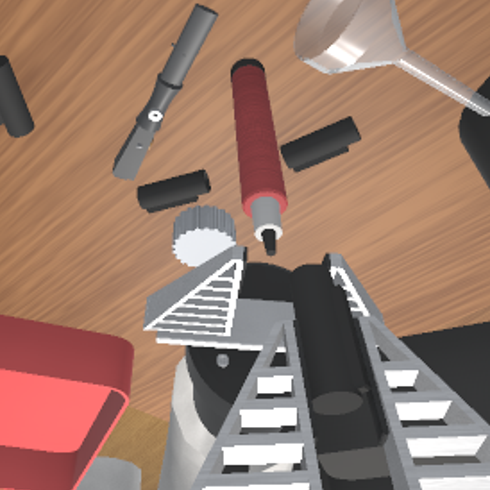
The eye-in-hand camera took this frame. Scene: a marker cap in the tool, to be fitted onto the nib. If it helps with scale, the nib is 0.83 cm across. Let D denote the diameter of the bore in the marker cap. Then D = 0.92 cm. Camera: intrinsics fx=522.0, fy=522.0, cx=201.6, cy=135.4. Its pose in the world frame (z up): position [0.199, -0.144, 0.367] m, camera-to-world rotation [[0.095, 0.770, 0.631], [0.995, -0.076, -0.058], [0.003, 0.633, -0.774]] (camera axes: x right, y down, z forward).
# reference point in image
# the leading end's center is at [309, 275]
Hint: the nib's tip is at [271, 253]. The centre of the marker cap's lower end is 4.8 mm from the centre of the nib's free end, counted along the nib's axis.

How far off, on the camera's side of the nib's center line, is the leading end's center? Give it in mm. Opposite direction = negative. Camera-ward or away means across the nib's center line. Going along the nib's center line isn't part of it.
-5.2
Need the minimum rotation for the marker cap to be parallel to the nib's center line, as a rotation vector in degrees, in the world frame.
[1, 0, 0]
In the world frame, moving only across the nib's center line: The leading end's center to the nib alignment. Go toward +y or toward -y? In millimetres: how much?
9.5 mm -y
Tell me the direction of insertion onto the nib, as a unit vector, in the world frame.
[0.00, 0.00, -1.00]
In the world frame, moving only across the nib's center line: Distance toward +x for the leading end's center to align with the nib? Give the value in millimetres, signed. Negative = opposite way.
-4.1
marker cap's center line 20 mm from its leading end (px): [324, 348]
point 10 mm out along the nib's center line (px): [275, 285]
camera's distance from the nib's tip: 14.3 cm
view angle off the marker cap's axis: 55°
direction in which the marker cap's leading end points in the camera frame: [-0.01, -0.63, 0.78]
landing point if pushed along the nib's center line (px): [306, 260]
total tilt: 1°
